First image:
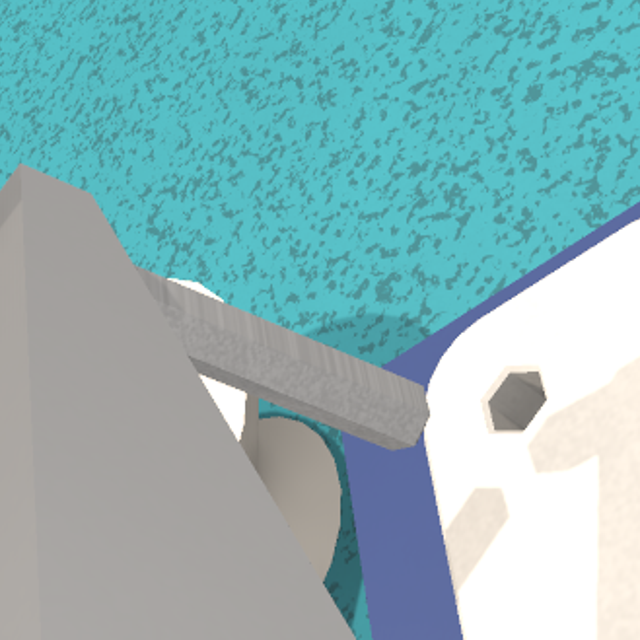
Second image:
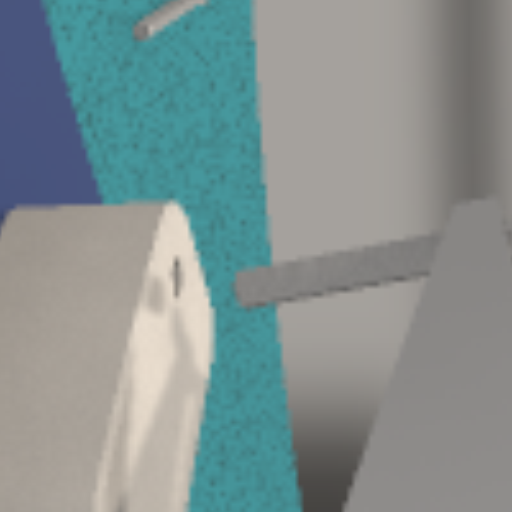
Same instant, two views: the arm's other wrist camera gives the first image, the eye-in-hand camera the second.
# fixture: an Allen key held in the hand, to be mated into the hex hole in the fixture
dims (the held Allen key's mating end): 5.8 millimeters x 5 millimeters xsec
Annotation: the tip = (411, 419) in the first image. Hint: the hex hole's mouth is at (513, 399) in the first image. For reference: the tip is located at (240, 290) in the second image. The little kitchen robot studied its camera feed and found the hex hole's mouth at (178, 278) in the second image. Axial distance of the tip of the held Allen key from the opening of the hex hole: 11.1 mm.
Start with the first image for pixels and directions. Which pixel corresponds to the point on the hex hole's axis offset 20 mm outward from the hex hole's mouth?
(361, 289)

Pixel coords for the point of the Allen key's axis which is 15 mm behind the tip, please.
(257, 357)

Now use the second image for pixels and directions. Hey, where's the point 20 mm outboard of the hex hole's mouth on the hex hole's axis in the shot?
(308, 274)

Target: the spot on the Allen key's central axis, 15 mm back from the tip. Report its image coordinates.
(338, 272)

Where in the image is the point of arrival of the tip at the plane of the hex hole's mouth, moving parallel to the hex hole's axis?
(166, 292)

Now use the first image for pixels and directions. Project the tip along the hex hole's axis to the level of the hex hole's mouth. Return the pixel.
(495, 476)

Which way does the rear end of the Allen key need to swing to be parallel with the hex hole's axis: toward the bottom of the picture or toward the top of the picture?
up

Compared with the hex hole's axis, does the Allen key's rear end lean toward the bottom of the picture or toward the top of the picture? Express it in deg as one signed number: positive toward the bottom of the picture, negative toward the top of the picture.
+10

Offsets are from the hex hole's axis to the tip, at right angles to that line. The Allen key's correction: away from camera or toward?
Away from the camera.

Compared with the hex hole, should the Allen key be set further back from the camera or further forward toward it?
Further back

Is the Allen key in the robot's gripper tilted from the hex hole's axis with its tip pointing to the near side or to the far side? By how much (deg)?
7° to the near side

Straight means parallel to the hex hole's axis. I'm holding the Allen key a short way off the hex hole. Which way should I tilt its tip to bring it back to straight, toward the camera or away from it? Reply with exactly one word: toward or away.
away

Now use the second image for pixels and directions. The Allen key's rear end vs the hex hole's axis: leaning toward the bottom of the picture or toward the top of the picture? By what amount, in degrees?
9° up
